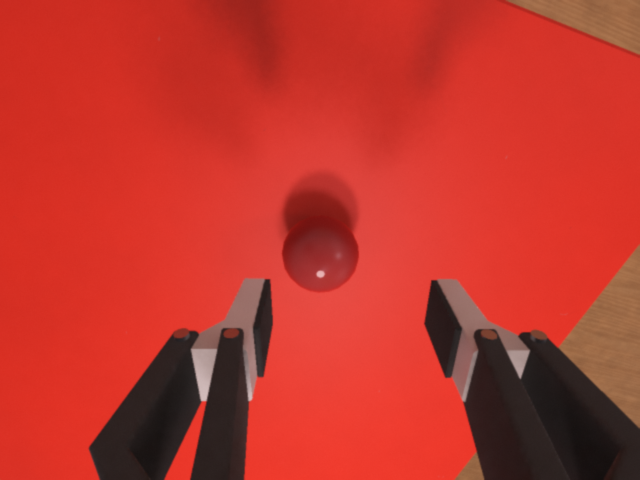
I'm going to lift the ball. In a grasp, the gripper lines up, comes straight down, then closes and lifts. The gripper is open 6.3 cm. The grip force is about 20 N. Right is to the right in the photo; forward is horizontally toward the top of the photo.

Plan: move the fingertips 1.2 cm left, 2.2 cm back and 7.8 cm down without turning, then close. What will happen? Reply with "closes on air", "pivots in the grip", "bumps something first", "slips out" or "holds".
holds

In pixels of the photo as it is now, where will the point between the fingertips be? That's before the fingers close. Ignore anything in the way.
(319, 256)

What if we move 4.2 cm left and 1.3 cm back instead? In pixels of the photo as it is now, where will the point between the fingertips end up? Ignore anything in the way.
(249, 327)

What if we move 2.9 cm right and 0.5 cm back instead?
(419, 311)

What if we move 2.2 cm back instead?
(348, 343)

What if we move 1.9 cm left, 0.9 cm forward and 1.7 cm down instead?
(303, 262)

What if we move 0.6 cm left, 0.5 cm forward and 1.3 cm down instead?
(333, 273)

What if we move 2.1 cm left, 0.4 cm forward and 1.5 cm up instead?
(295, 316)

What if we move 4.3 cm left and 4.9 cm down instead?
(260, 246)

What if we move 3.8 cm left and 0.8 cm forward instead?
(253, 284)
